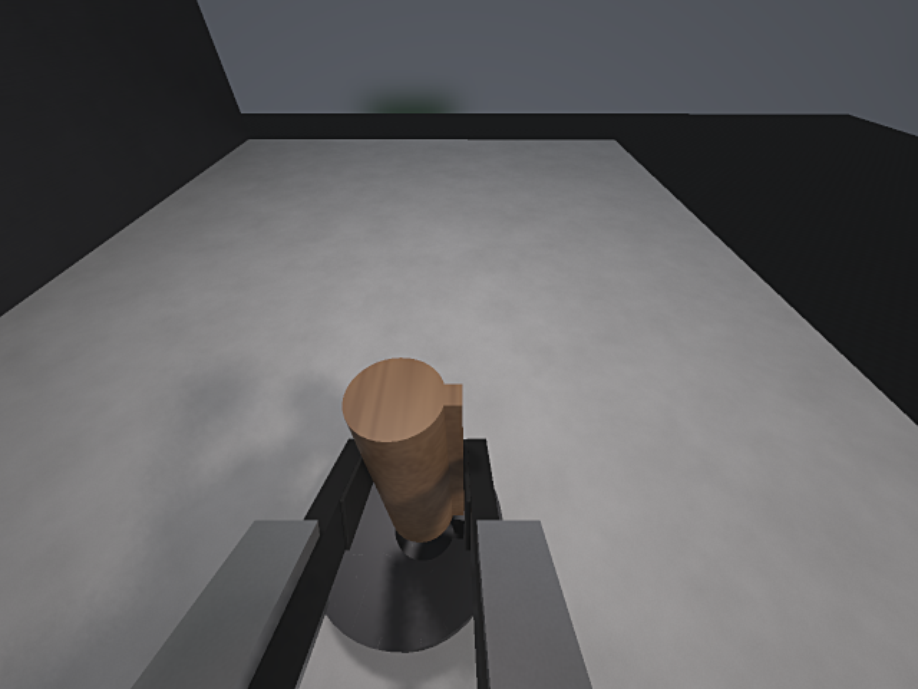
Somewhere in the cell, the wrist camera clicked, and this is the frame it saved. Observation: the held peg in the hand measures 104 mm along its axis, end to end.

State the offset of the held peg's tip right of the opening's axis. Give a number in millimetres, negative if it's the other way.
0.8
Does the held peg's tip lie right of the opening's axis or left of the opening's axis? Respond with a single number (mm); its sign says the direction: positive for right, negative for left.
0.8
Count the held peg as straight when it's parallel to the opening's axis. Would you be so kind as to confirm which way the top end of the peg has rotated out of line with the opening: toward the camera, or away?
Away
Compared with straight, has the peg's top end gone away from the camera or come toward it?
Away
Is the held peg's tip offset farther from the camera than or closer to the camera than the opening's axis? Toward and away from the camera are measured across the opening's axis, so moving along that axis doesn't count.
farther
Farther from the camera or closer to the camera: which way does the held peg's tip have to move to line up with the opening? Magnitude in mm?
2.2 mm closer
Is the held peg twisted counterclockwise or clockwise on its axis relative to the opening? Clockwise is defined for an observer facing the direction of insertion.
counterclockwise
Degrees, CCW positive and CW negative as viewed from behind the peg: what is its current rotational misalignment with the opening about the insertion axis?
5°
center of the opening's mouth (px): (424, 525)
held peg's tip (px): (422, 507)
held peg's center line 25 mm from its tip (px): (417, 488)
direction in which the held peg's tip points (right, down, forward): [0.02, 0.71, 0.70]
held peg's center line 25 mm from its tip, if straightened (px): (418, 490)
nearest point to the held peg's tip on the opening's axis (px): (421, 511)
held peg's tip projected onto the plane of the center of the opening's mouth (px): (425, 521)
